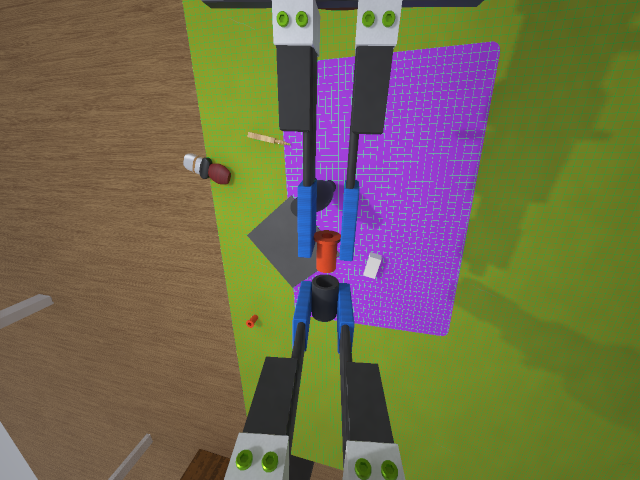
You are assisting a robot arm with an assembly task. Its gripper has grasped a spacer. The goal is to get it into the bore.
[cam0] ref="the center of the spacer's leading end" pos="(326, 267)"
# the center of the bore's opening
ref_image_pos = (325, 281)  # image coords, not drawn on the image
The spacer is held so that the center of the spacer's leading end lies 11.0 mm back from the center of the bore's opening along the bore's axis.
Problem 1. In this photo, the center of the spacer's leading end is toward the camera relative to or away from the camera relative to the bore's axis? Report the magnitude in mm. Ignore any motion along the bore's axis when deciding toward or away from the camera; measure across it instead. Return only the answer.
Away, 0.1 mm
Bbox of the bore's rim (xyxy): [315, 276, 335, 287]
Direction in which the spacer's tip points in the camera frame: [-0.03, 0.90, 0.43]
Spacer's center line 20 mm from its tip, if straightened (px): (327, 240)
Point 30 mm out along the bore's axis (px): (327, 242)
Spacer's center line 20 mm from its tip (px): (327, 240)
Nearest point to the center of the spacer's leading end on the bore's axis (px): (326, 267)
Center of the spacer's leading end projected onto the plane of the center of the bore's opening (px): (325, 281)
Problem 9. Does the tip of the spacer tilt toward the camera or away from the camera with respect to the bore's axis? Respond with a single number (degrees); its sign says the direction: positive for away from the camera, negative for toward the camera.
-0.1
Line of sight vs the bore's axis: 55.0°
